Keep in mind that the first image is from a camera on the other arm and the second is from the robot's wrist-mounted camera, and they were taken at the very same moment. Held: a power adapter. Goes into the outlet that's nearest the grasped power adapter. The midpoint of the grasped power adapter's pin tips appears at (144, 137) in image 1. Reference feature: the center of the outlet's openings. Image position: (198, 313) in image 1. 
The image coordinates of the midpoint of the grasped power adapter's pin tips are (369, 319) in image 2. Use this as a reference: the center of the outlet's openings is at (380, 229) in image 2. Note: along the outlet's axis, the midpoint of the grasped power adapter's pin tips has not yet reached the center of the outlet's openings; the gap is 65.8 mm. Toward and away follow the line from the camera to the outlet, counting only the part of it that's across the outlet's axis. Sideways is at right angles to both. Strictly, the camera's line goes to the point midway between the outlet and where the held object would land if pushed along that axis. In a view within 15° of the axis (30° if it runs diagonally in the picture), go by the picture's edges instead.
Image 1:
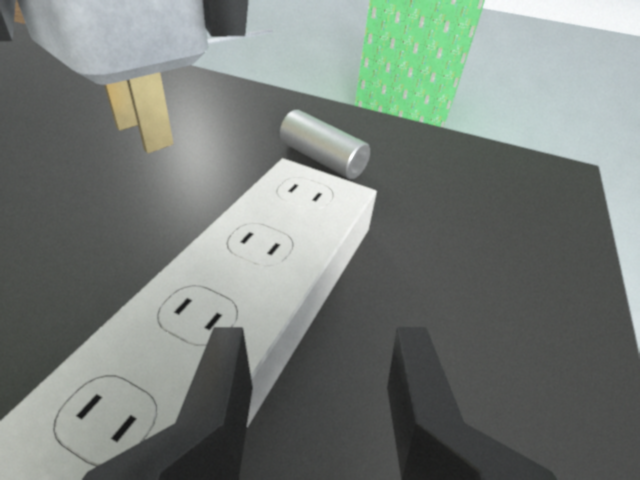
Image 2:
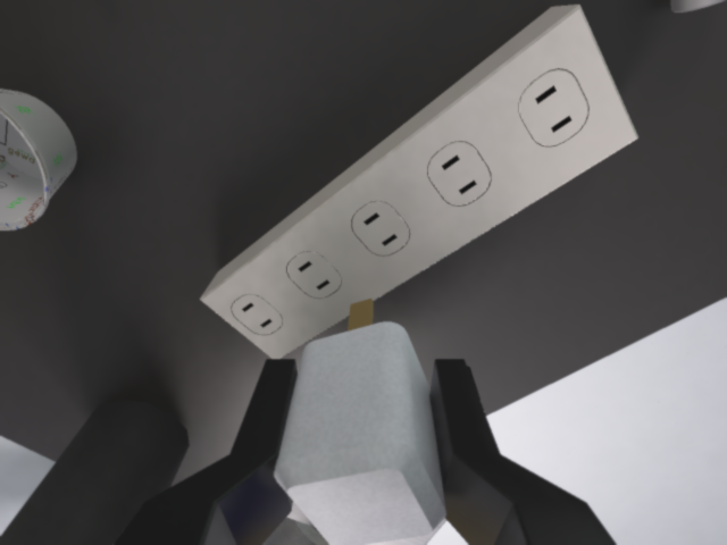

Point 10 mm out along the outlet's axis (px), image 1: (193, 295)
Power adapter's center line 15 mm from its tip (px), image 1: (128, 71)
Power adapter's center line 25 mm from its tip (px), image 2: (367, 385)
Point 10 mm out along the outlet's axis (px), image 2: (380, 240)
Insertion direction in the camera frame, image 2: [0.05, -0.53, 0.84]
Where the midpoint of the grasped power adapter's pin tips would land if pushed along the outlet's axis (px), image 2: (375, 222)
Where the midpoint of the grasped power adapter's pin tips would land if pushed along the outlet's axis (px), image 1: (188, 307)
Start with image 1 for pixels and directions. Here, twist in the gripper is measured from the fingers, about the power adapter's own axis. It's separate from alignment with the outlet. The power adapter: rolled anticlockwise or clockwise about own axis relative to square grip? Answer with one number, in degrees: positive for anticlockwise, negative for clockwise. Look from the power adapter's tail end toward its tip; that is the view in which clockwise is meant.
+21
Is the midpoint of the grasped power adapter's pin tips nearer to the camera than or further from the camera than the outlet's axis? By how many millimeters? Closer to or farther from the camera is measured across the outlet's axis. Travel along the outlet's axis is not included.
3 mm further
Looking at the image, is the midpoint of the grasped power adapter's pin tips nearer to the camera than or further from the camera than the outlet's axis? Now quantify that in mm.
3 mm further
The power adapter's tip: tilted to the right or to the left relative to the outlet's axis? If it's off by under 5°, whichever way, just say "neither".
neither
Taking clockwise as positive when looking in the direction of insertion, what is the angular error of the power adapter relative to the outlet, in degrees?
18°
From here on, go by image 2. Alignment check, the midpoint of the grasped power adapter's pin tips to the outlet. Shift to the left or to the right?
Right
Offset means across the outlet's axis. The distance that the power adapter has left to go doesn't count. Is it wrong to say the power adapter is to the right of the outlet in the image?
Yes
